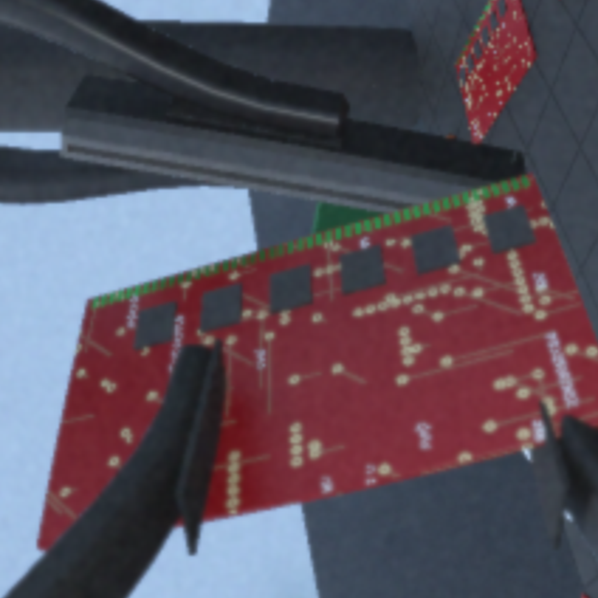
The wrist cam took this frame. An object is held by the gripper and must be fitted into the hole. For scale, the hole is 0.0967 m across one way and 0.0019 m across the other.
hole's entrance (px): (290, 185)
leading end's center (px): (300, 241)
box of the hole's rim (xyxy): [78, 146, 503, 227]
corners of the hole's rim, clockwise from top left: (78, 146), (503, 220), (501, 227), (78, 153)
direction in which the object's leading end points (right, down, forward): [-0.07, -0.62, 0.78]
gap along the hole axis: 12.9 mm
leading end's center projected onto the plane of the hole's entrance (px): (306, 202)
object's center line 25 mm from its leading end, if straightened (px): (286, 329)
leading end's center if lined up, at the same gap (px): (283, 224)
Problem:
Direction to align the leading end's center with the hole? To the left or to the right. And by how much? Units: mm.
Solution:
3.9 mm left
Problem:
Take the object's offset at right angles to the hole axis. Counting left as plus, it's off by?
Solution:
-3.9 mm
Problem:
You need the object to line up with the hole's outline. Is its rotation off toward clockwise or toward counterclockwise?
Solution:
It's off toward counterclockwise.
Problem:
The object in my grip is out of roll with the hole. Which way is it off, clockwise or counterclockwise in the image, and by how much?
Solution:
Counterclockwise, by 27.2°.
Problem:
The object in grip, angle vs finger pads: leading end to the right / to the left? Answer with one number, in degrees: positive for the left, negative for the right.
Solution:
3.9
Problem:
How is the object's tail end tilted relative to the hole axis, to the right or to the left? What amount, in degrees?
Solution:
6.5° right
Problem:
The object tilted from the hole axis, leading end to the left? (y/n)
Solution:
yes
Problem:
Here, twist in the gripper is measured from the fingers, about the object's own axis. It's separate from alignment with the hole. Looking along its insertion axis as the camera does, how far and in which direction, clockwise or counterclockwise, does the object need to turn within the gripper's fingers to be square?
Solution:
It needs to turn 15.4° clockwise in the fingers.
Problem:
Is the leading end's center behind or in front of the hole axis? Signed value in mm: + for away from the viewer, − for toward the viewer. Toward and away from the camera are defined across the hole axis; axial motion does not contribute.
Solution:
3.6
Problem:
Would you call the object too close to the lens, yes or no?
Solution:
No
